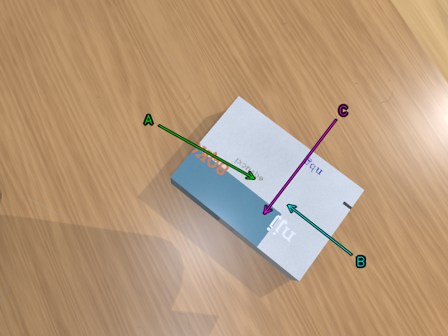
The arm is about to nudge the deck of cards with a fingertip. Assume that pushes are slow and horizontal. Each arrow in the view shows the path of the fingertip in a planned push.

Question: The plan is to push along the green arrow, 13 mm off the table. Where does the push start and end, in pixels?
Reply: From [159, 125] to [253, 178]

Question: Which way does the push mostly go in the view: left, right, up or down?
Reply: right

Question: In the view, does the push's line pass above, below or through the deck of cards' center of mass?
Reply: Through it

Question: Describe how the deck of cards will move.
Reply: It slides along with almost no turn.
